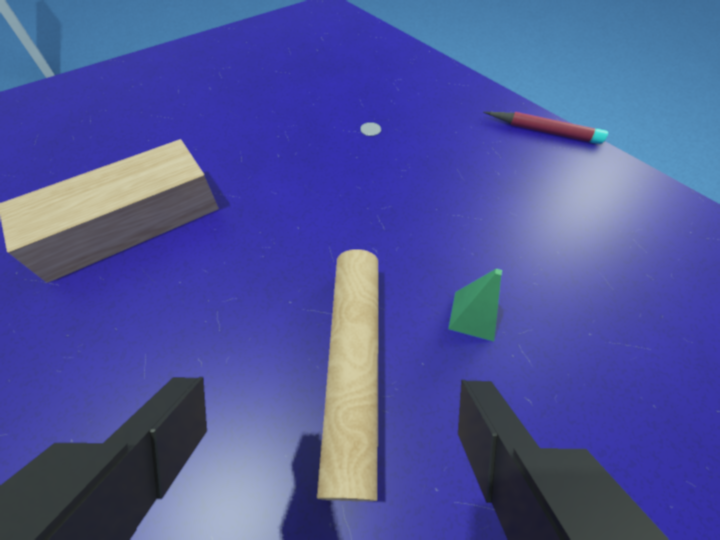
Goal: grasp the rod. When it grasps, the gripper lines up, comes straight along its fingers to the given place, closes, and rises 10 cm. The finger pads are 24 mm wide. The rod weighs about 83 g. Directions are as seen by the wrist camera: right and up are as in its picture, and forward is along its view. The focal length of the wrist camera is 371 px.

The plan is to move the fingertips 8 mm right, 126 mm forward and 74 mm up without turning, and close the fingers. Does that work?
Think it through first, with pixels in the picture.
Open fingertips: [288, 240] and [424, 242]
Their height above the table: 47 mm
Way in: clear.
Between the pads: nothing. They close 8 mm short of it.
Answer: No

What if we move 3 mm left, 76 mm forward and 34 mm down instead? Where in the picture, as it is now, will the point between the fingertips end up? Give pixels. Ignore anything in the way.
[336, 416]

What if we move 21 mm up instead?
[332, 350]
